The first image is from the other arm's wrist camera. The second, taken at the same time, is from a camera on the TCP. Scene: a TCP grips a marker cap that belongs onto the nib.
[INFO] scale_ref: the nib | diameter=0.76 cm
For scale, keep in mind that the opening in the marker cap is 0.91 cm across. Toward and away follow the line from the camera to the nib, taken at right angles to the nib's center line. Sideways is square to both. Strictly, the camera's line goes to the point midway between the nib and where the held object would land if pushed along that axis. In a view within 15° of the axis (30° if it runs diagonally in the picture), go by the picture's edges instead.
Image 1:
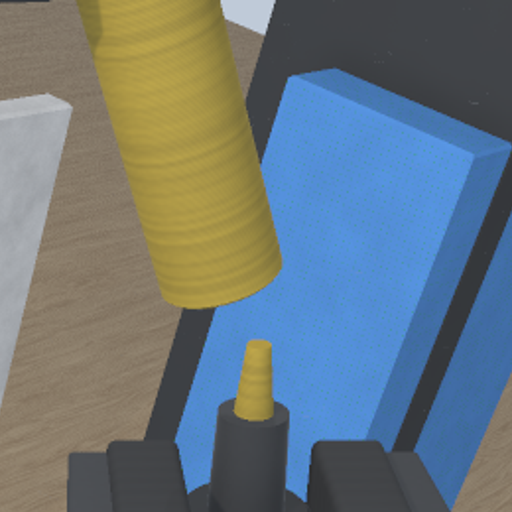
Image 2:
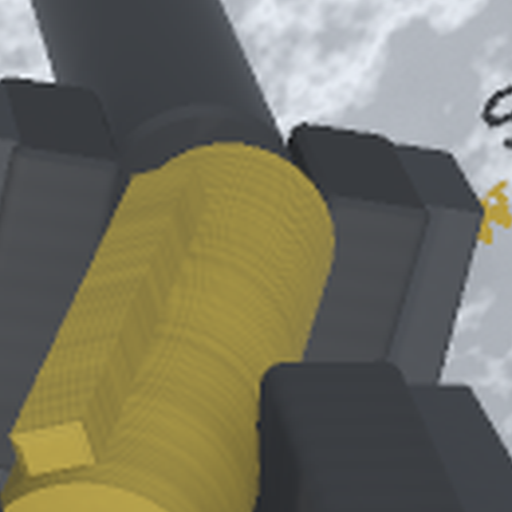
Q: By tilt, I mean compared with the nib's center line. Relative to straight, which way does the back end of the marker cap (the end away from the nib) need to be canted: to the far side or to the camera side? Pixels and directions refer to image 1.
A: Far side

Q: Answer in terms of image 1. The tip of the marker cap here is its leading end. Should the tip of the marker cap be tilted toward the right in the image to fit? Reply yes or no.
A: no

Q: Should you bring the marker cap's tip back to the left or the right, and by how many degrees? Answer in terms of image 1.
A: The left, 17°

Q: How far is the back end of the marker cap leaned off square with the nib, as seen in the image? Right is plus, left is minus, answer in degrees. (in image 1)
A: -17°

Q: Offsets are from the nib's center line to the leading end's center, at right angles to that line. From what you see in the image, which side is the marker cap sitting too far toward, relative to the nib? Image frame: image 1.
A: The left

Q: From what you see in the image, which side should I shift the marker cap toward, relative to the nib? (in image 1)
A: The right

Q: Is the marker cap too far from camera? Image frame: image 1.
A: Yes
